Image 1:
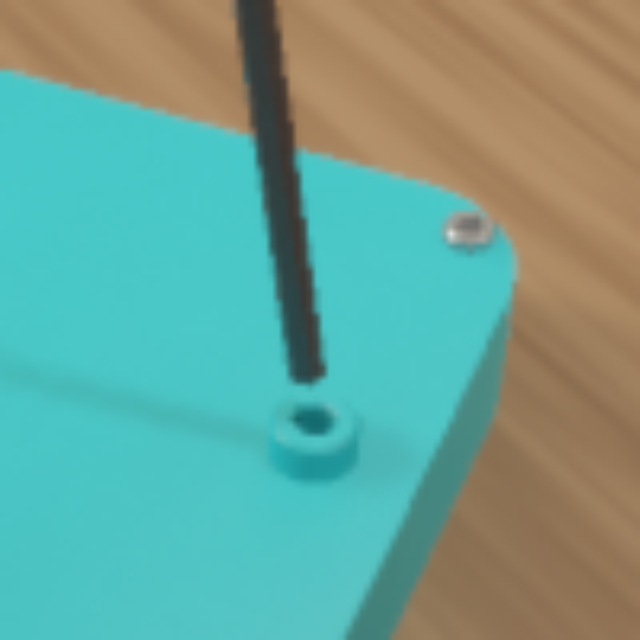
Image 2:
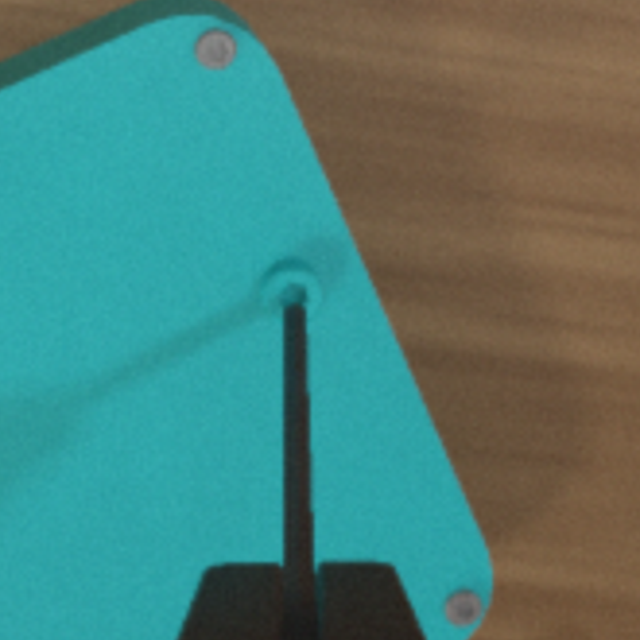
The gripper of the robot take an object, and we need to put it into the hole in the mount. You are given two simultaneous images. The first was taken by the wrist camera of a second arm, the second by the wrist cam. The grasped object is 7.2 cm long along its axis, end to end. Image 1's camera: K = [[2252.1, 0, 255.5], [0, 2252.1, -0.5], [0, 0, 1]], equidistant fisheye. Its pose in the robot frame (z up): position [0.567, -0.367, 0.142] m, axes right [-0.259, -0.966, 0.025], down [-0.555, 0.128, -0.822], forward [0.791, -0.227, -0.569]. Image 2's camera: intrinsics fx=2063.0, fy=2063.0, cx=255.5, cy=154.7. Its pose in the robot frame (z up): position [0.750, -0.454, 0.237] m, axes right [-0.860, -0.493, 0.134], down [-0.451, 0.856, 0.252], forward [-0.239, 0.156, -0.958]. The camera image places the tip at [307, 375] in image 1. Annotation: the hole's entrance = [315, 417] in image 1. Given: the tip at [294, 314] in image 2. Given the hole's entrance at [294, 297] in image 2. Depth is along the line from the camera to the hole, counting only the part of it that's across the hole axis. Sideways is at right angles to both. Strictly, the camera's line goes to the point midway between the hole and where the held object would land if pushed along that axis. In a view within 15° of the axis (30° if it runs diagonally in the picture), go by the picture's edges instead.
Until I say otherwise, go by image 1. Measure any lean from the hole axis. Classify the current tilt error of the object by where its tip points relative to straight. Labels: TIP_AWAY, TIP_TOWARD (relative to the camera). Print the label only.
TIP_TOWARD

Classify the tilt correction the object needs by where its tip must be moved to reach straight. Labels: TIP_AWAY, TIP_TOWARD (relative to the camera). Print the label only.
TIP_AWAY

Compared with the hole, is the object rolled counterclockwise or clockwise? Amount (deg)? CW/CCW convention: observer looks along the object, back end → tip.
Can't tell exactly from this view: somewhere between 30° clockwise and 5° counterclockwise. A closer look or another angle would help.

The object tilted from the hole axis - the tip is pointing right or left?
right

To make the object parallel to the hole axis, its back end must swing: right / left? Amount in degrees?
right, 9°

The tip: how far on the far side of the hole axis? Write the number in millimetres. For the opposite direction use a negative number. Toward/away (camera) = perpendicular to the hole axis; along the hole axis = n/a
0
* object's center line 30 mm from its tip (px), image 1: [260, 41]
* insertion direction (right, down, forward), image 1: [-0.02, 0.82, 0.57]
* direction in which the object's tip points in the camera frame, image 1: [0.12, 0.85, 0.51]
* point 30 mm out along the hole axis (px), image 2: [340, 394]
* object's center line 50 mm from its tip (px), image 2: [298, 533]
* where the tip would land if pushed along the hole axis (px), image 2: [288, 301]
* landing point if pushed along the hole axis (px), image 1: [305, 416]

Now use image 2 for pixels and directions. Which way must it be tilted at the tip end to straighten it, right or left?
left

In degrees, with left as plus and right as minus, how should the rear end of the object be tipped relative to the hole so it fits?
-9°
